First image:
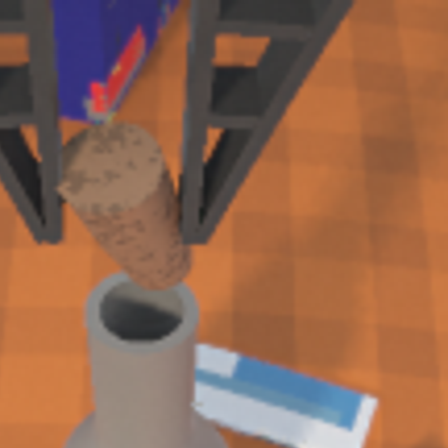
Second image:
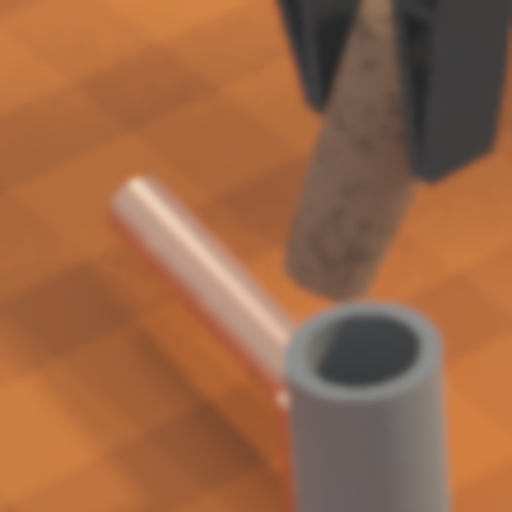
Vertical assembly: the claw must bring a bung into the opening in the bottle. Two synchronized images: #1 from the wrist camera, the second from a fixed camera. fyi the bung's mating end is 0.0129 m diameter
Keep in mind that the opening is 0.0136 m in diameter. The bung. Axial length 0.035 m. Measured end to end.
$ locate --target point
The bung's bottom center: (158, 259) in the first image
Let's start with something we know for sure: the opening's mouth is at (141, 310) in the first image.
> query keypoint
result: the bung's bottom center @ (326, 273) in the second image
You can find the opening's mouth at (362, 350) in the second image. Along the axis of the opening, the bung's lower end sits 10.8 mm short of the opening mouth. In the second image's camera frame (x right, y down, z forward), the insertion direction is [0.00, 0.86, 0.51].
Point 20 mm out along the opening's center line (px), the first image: (139, 233)
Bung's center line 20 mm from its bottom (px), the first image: (133, 211)
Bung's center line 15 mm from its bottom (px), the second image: (366, 167)
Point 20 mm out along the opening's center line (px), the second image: (352, 211)
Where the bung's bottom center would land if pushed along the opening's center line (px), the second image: (332, 347)
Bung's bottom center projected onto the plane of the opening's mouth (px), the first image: (159, 299)

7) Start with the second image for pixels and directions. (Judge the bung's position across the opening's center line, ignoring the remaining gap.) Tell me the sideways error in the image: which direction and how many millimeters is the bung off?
Left, 3 mm

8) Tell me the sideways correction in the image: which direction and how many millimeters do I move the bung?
Right, 3 mm

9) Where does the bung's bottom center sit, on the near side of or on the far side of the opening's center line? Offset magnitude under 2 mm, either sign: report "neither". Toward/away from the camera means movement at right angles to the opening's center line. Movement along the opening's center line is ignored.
neither

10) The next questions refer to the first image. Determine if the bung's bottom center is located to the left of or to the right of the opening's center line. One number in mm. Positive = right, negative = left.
3

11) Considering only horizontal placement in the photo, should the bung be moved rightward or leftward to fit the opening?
It should be moved leftward.
